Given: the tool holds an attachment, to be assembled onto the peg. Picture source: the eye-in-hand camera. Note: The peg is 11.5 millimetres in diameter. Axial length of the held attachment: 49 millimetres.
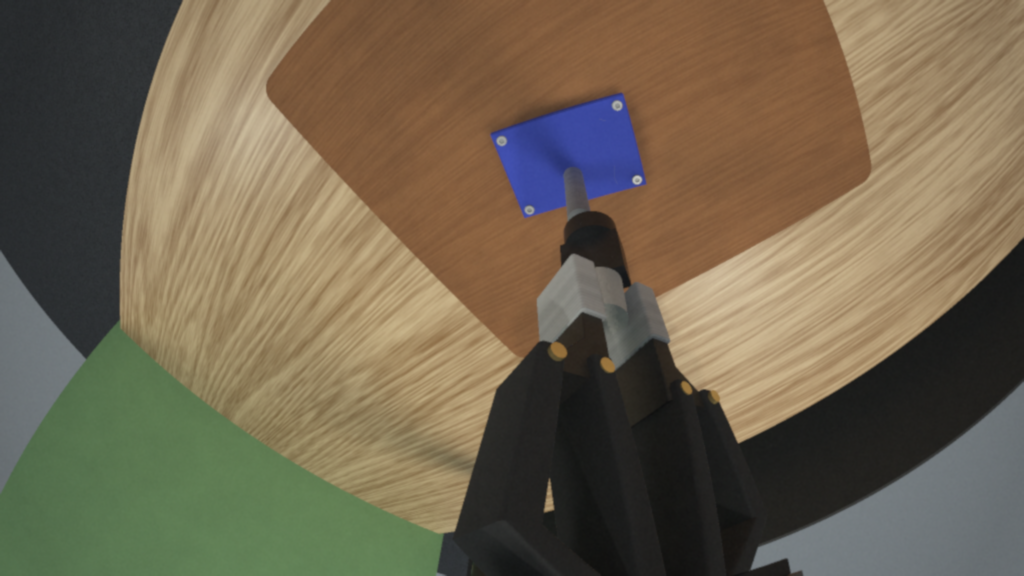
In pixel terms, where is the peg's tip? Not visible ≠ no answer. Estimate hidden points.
(580, 221)
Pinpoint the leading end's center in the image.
(590, 231)
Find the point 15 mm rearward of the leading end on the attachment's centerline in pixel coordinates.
(593, 255)
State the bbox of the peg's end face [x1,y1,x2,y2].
[572, 214, 588, 228]
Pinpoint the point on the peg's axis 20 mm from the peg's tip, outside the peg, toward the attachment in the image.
(583, 243)
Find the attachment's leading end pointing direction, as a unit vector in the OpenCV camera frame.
[0.04, -0.74, 0.67]
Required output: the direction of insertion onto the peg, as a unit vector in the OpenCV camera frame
[0.08, -0.60, 0.80]
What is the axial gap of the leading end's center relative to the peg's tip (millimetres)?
12
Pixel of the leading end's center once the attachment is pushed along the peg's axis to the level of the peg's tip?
(587, 219)
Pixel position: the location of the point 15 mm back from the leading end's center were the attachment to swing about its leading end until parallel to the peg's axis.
(593, 249)
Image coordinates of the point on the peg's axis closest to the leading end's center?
(581, 233)
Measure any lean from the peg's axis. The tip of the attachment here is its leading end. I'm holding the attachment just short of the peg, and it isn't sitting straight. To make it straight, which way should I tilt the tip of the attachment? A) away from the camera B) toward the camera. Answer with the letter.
A
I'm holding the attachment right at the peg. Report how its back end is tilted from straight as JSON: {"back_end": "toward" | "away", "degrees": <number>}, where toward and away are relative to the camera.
{"back_end": "away", "degrees": 11}
